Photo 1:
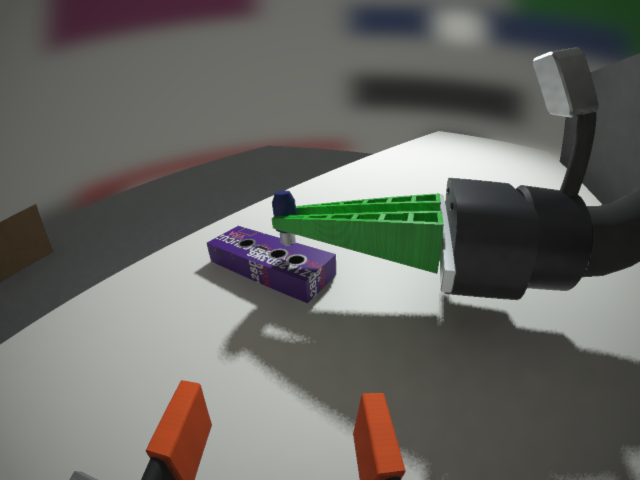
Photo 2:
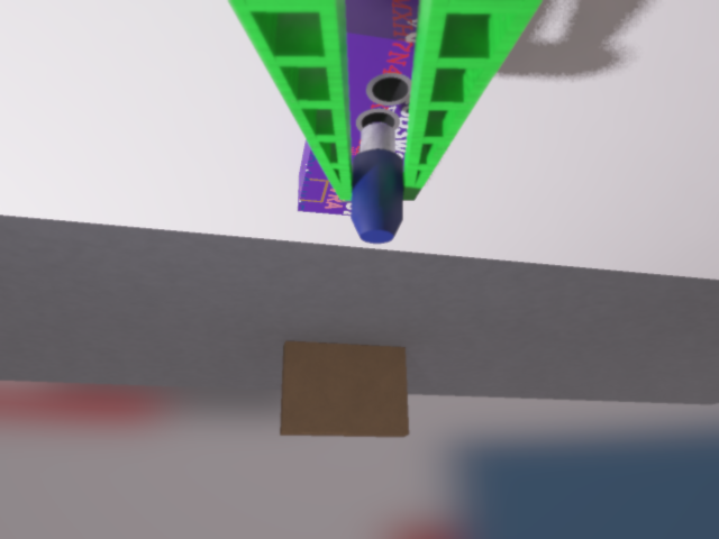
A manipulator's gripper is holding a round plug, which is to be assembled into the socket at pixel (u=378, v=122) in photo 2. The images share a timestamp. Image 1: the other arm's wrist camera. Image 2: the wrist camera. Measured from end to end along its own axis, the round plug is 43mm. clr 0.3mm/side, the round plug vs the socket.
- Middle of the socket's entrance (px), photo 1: (278, 253)
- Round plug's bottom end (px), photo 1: (288, 243)
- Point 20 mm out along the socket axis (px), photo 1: (275, 232)
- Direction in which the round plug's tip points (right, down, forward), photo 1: [0.07, 0.90, 0.42]
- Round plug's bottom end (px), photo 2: (378, 129)
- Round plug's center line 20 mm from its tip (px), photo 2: (377, 177)
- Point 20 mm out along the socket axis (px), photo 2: (379, 165)
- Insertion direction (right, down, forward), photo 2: [-0.01, -0.92, 0.39]
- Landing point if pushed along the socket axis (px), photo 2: (377, 104)
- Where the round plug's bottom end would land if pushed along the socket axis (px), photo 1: (289, 255)
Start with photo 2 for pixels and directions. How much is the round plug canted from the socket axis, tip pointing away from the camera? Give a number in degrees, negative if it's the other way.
-2.9
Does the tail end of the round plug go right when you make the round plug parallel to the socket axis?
Yes
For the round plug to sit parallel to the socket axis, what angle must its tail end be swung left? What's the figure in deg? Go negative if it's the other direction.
-2.3
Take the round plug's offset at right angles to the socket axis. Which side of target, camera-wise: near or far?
Near.
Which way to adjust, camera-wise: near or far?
Far.
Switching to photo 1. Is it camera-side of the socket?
Yes.
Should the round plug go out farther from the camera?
Yes
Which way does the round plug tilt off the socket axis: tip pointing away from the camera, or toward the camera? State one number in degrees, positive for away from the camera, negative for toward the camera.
-3.4
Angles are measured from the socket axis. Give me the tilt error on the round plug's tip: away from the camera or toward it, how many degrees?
Toward the camera, 3.4°
